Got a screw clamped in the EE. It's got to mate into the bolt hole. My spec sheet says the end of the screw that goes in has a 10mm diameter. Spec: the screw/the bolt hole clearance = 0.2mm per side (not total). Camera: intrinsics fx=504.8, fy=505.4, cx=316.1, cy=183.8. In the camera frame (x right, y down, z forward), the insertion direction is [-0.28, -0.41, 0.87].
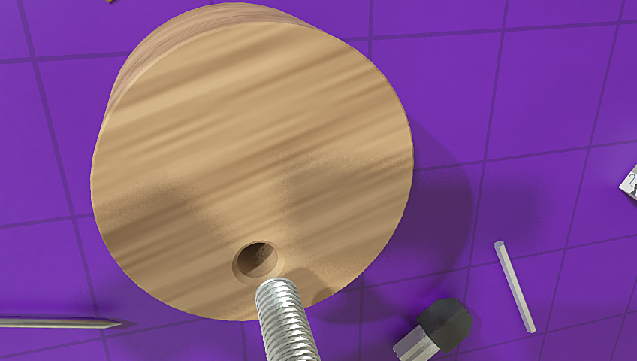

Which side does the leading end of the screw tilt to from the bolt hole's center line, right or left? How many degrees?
3° right
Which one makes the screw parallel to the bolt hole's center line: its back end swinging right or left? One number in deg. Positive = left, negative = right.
-3
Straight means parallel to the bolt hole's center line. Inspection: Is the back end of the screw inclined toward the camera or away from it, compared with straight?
The back end is inclined 3° away from the camera.
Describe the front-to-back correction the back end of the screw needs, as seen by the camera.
Leaning toward the camera
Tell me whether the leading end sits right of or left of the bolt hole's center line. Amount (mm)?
2 mm right
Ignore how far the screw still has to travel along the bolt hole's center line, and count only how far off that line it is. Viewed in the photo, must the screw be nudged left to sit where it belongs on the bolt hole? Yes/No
Yes
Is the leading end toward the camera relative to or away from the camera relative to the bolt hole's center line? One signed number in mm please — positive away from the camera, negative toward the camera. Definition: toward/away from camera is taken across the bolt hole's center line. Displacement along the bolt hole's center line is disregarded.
-1
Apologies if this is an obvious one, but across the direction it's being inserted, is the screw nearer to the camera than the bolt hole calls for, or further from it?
nearer
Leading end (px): (275, 293)
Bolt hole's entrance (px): (258, 263)
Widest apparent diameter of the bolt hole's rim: 42 px
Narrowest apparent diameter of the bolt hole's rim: 34 px
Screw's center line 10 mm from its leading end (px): (284, 324)
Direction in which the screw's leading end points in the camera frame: [-0.24, -0.47, 0.85]
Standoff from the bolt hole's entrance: 15 mm
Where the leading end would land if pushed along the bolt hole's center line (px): (263, 257)
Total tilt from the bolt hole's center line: 4°
